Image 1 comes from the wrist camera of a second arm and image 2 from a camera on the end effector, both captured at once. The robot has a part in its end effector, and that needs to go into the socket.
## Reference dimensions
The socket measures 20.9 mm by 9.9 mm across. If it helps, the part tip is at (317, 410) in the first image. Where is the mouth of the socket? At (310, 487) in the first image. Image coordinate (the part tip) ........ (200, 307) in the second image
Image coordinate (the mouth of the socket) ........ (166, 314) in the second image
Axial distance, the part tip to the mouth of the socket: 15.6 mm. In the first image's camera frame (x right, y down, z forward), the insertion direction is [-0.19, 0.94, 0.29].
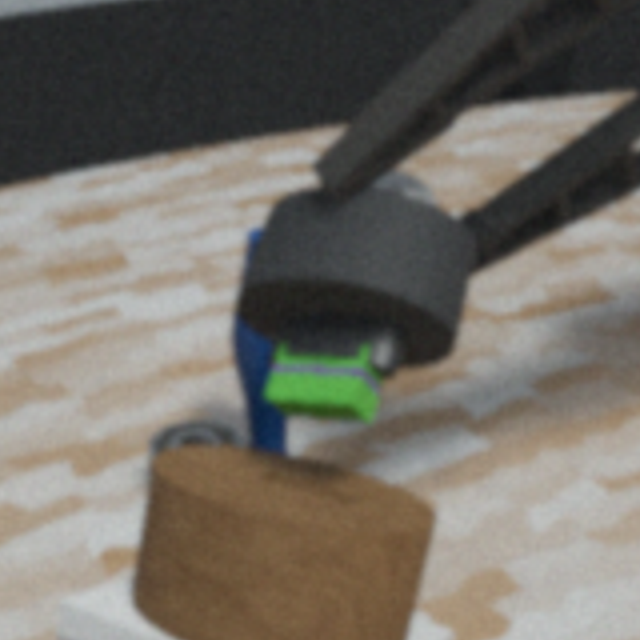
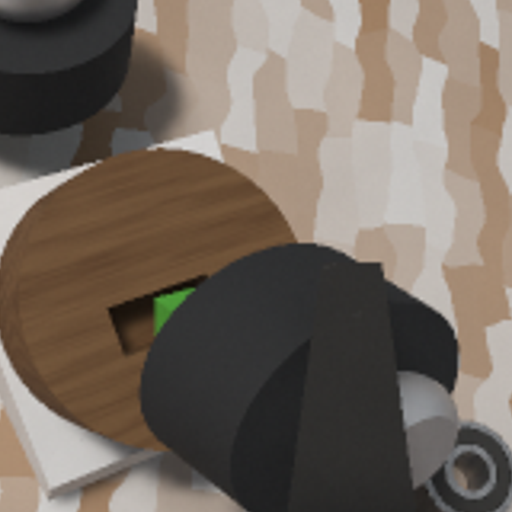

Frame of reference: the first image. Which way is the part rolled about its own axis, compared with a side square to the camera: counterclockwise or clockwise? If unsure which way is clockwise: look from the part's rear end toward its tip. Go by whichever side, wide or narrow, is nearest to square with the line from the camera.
clockwise

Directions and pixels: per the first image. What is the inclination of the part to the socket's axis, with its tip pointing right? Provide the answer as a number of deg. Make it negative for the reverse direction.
-4.4

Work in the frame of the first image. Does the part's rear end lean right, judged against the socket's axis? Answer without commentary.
yes

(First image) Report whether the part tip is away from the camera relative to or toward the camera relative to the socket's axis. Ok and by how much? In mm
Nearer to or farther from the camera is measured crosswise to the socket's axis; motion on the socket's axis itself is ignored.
away, 0.2 mm

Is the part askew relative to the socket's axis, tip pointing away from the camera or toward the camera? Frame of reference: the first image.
toward

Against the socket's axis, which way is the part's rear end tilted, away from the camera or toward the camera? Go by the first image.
away

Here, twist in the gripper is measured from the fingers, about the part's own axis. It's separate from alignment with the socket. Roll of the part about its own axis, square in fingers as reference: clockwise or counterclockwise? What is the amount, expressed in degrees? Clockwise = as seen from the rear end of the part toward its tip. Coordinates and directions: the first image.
clockwise, 8.1°

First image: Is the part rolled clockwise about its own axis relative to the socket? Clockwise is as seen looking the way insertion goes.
yes
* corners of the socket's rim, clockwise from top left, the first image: (254, 476), (277, 471), (366, 499), (346, 505)
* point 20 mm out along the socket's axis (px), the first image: (330, 391)
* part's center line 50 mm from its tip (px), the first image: (379, 202)
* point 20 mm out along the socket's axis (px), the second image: (201, 313)
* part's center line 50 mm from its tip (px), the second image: (391, 441)
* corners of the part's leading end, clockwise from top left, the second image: (154, 298), (245, 274), (242, 316), (155, 342)
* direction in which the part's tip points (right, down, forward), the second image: [-0.66, -0.47, 0.59]
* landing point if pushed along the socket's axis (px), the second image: (173, 309)
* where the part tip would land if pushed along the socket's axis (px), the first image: (302, 485)
